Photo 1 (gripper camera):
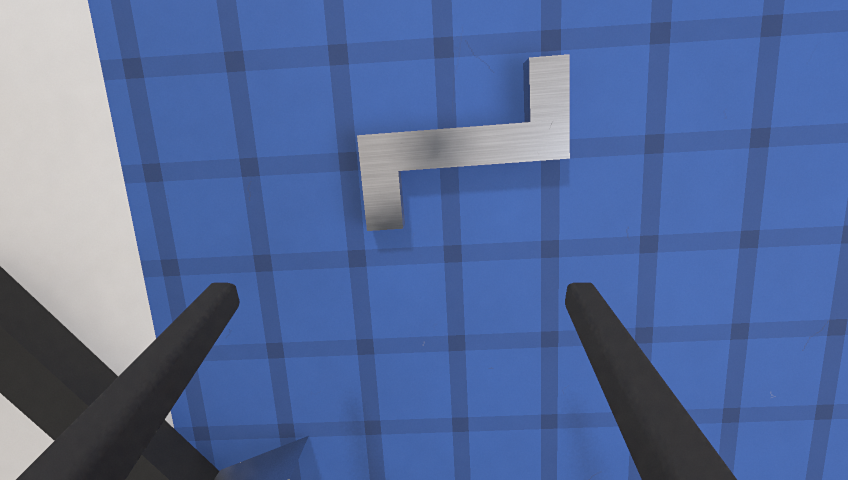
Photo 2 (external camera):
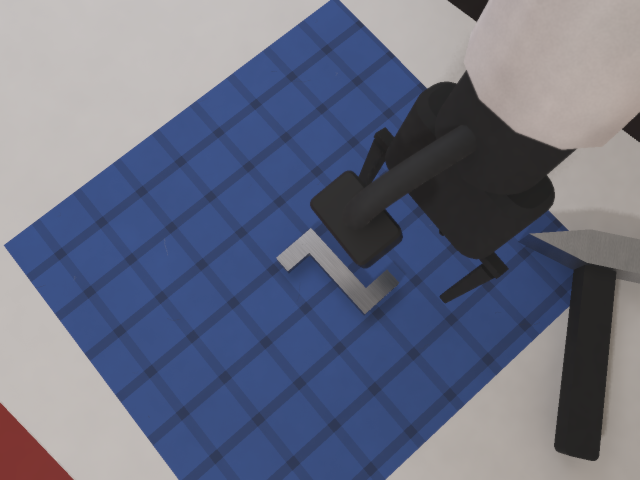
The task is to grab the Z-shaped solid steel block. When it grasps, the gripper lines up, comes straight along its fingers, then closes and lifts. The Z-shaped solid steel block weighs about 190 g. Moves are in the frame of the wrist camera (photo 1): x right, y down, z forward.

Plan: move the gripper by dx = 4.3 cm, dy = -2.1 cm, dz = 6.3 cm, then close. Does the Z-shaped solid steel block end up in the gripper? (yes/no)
no
